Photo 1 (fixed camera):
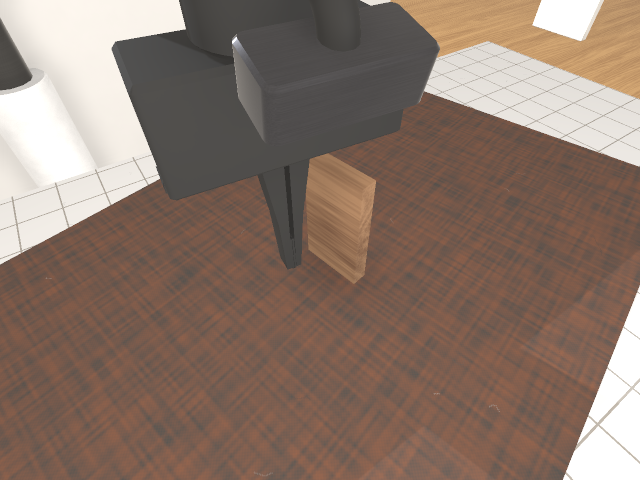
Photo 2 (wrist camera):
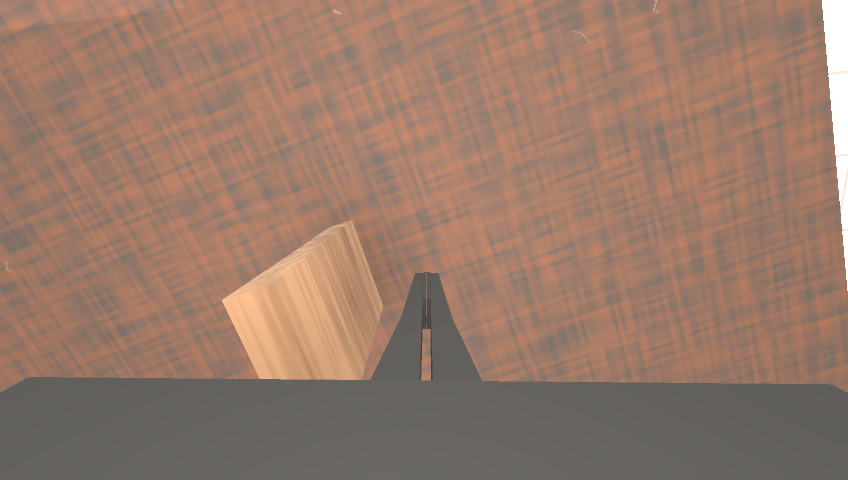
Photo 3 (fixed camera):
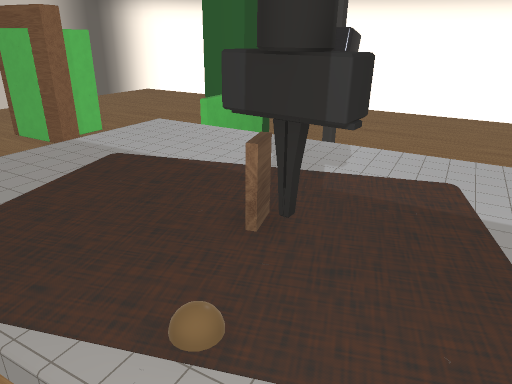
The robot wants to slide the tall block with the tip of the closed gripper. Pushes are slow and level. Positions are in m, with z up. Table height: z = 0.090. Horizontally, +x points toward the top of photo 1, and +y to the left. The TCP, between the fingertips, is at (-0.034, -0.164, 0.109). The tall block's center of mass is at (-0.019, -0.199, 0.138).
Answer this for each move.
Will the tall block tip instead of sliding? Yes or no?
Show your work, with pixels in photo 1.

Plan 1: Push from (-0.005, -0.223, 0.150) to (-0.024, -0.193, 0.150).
Center of mass: (336, 220)
Path: (368, 195) to (329, 212)
The push is 0.060 m up, and the edge of the base is 0.007 m past the center of mass.
Tipping takes table friction over about 0.1, and most tables have more.
Answer: Yes
